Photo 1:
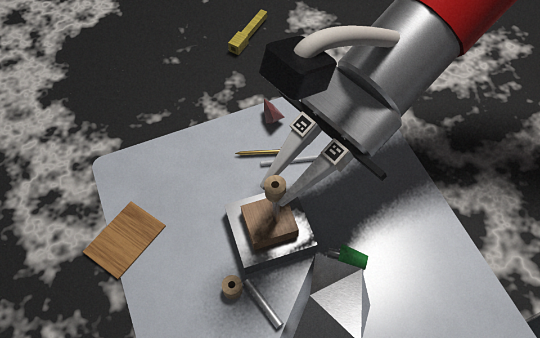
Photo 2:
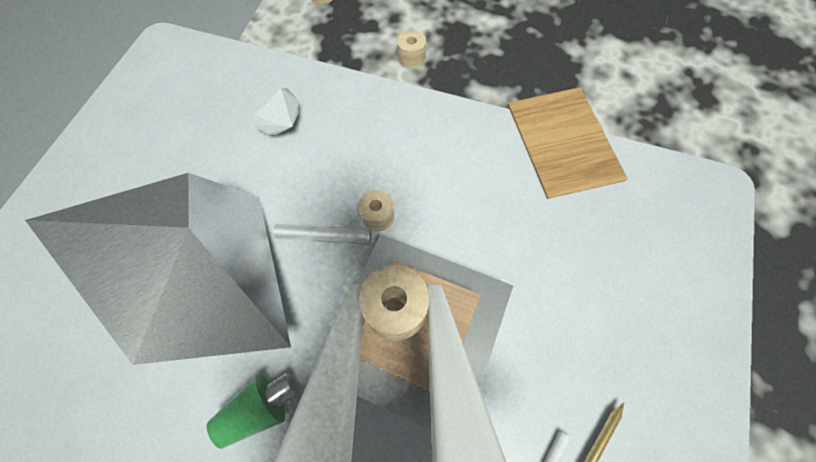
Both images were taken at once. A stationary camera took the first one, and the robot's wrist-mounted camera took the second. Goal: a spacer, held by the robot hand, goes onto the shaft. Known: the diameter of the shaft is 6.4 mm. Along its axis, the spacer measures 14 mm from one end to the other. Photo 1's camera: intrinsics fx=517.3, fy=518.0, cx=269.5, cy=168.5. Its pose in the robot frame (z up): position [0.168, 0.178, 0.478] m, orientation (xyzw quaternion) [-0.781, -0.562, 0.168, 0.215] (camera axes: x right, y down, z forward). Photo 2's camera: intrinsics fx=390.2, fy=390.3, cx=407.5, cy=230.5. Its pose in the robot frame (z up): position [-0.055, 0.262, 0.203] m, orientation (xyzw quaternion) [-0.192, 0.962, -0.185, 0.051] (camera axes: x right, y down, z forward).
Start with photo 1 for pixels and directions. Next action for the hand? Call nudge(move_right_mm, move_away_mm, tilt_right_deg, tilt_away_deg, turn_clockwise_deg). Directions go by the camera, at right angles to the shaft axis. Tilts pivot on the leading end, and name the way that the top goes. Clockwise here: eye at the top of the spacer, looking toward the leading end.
nudge(0.1, 0.0, 1, -1, 0)

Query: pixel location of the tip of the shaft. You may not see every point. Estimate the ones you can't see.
(275, 195)

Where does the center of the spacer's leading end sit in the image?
(275, 193)

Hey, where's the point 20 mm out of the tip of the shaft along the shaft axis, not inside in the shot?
(275, 183)

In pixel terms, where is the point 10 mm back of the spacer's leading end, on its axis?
(275, 187)

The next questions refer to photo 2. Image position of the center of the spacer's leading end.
(395, 308)

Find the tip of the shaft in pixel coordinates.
(396, 311)

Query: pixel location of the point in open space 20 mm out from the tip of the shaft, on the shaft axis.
(392, 296)

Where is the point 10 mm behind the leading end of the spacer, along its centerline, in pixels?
(394, 301)

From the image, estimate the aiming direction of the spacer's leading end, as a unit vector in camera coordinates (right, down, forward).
[0.00, 0.37, 0.93]

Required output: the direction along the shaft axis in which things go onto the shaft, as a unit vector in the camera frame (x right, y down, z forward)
[0.03, 0.38, 0.93]

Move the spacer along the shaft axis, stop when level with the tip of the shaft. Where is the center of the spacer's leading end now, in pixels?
(396, 310)

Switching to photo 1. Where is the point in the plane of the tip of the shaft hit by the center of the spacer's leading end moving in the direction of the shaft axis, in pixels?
(275, 195)

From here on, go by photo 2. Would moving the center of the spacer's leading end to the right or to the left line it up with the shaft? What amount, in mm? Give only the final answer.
0 mm

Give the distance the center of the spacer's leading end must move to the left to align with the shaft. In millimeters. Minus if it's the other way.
0
